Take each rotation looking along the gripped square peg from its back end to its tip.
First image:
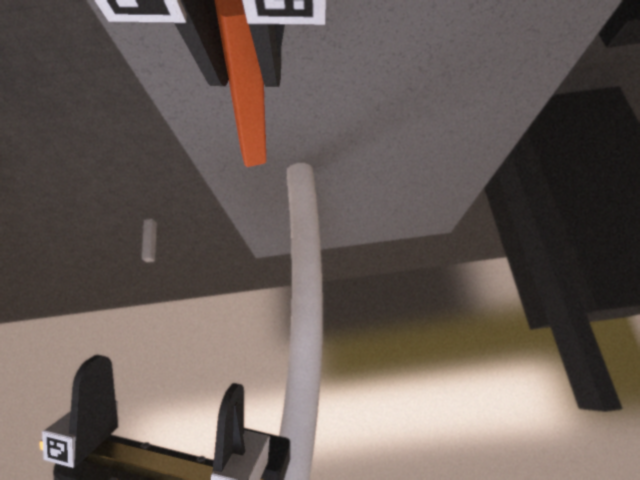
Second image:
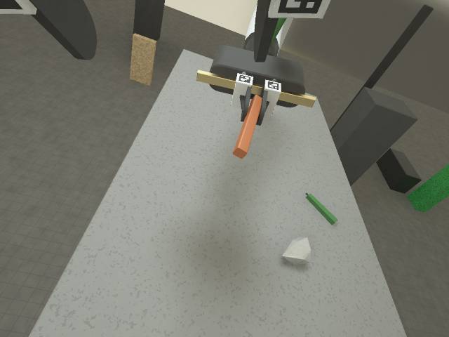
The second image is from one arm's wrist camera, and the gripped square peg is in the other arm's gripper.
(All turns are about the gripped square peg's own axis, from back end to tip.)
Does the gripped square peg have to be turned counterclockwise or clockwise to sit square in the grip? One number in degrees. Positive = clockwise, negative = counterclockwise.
+17
